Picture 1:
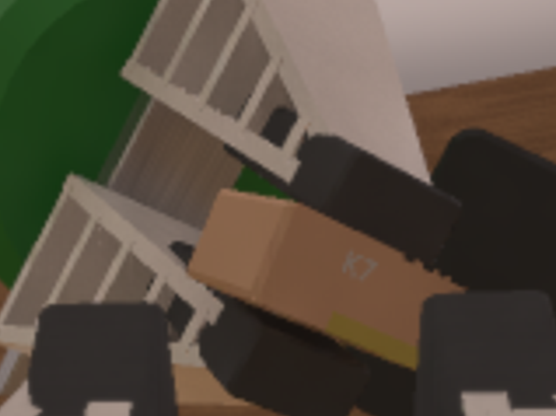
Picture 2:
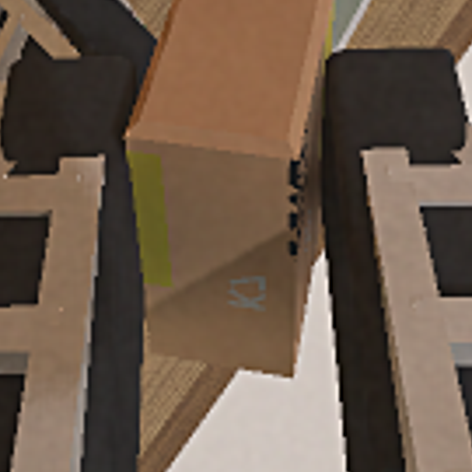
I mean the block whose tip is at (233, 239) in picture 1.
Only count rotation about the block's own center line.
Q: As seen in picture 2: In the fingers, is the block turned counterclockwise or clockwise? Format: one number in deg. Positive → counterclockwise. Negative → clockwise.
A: -12
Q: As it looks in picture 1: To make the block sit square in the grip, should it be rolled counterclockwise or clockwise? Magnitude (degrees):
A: 12° clockwise
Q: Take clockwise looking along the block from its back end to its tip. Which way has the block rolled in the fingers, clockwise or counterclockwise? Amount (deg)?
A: 12° clockwise
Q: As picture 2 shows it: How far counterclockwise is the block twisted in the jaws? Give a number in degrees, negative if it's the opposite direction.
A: -12
